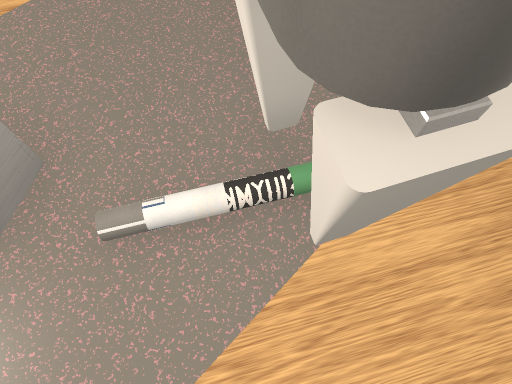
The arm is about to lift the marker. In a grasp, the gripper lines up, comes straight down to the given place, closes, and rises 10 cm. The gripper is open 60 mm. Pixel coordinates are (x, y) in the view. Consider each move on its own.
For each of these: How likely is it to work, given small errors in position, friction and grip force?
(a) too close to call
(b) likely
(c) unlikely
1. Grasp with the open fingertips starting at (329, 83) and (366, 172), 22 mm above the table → c
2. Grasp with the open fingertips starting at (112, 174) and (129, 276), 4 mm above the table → b
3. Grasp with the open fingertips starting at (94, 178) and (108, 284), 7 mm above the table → b
